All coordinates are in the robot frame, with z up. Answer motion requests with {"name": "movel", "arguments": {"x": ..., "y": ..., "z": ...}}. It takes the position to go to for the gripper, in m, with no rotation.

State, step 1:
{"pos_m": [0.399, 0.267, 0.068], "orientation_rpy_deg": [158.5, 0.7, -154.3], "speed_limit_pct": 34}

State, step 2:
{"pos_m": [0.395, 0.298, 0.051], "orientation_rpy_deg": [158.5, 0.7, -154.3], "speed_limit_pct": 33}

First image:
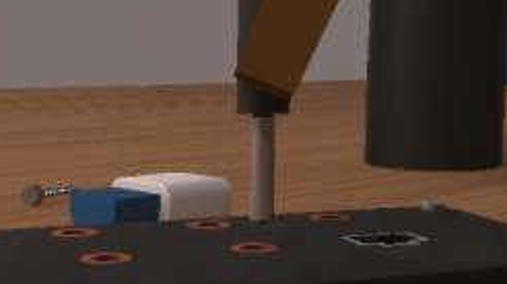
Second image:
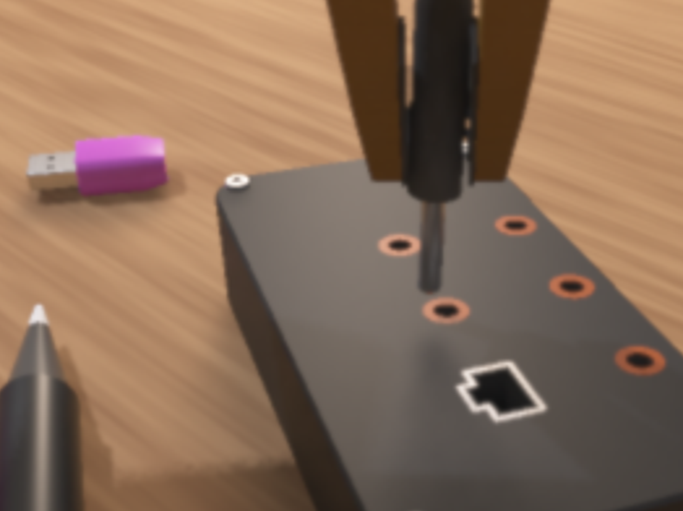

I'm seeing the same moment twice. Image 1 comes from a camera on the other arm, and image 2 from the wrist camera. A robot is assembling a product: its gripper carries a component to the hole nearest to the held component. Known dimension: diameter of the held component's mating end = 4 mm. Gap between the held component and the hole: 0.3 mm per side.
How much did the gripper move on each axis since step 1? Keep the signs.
[-0.004, 0.031, -0.017]
